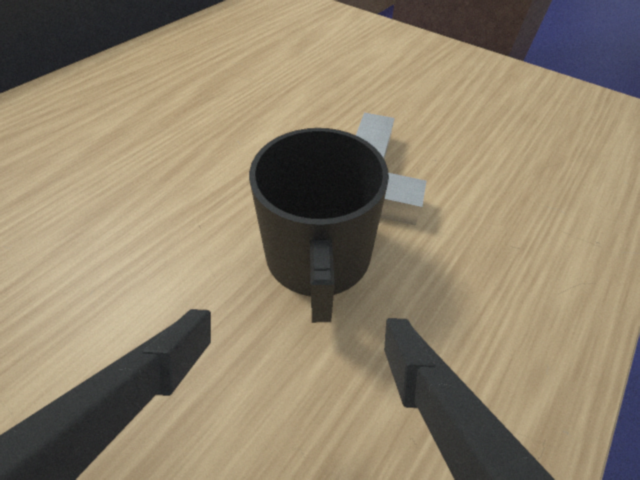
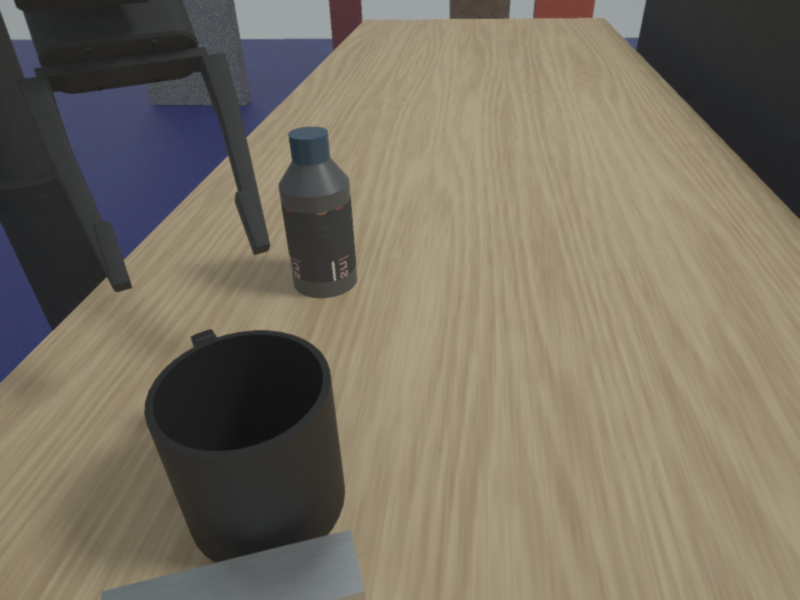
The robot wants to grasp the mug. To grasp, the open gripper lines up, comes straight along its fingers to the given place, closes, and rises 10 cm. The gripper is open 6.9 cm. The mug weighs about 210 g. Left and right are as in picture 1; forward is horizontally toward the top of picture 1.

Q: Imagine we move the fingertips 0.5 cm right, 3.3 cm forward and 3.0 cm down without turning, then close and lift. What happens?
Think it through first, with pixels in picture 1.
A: Open fingertips: (246, 288) and (378, 294)
Their height above the table: 5.8 cm
Way in: clear.
The fingers overlap it by 0.6 cm from their tips.
Width at the pads: 1.1 cm
Once gripped, the pads press on it head-on.
Weight: about 210 g
Center of mass: (318, 228)
The pads can hold that.
Answer: It's held firmly, and lifts cleanly.

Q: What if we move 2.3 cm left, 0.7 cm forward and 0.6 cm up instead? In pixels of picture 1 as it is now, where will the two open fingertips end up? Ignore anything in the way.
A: (152, 303) and (325, 310)

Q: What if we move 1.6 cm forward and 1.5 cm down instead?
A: (225, 307) and (376, 314)
